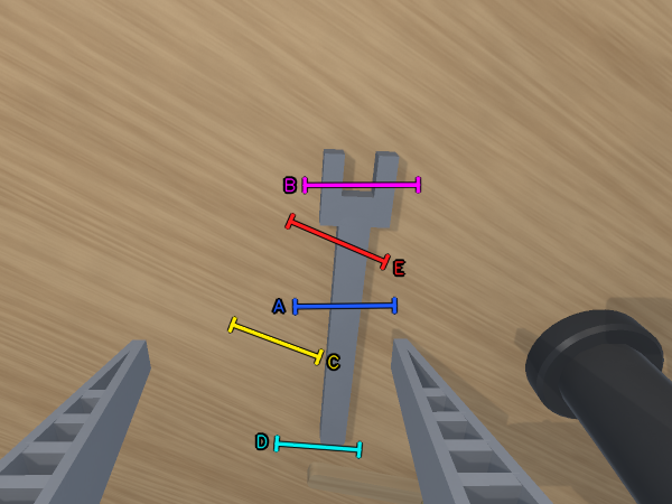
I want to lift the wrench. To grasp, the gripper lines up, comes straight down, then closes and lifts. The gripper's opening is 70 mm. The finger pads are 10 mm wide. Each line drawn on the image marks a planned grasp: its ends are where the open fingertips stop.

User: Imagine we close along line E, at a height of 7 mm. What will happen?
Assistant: It swings in the fingers, since they grip too far from its center of mass.
